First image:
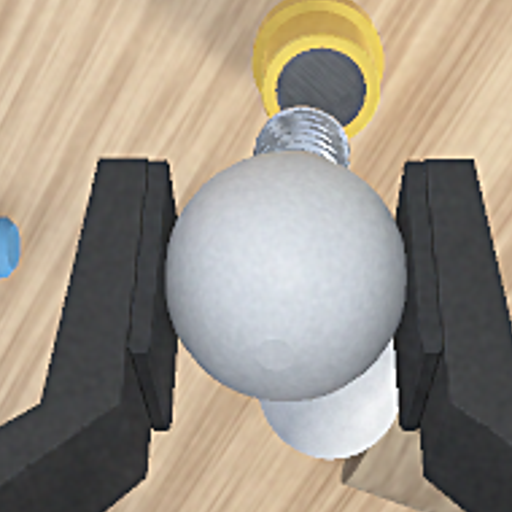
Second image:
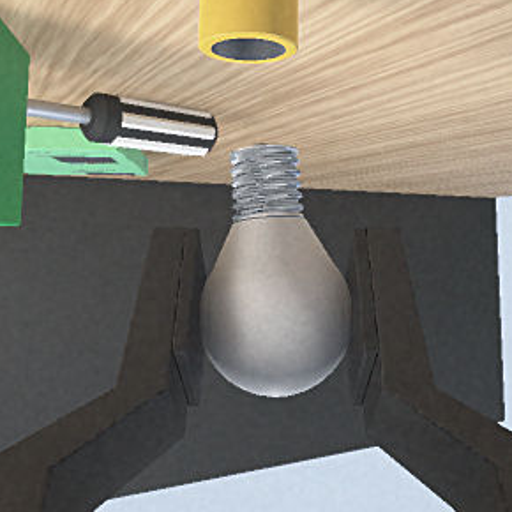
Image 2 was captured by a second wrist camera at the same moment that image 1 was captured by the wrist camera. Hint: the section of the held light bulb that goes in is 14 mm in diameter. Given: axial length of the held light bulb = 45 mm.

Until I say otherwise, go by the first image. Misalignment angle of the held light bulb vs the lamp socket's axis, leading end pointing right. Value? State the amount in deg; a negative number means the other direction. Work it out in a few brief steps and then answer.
Leading end at [303, 146]
30 mm back along its center line: [286, 268]
If it were straight, that would be at [306, 245]
The difference has a component of 22.0 px left
At about 8.53 px/mm, that's 22.0 / 8.53 = 2.6 mm
Its back end leans asin(2.6 / 30) = 5° that way, so its leading end points right
So: +5
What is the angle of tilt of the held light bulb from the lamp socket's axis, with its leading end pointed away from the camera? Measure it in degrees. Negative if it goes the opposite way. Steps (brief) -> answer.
Leading end at [303, 146]
30 mm back along its center line: [286, 268]
If it were straight, that would be at [306, 245]
The difference has a component of 22.4 px away from the camera
At about 7.63 px/mm, that's 22.4 / 7.63 = 2.9 mm
Its back end leans asin(2.9 / 30) = 6° that way, so its leading end points towards the camera
So: -6
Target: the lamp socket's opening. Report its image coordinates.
[320, 91]
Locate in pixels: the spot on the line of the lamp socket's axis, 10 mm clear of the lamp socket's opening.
[322, 112]
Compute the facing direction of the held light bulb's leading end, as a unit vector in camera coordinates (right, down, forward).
[0.07, -0.39, 0.92]
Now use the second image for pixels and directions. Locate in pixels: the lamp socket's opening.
[248, 50]
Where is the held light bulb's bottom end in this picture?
[264, 151]
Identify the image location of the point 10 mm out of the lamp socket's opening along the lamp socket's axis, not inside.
[248, 98]
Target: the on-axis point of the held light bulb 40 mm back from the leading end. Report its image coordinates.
[279, 365]
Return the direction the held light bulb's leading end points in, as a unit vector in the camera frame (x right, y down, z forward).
[-0.08, -0.97, 0.23]
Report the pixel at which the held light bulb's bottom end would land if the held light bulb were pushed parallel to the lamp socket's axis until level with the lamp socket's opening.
[264, 48]
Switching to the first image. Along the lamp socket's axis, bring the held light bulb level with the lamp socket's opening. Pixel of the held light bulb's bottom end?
[301, 98]
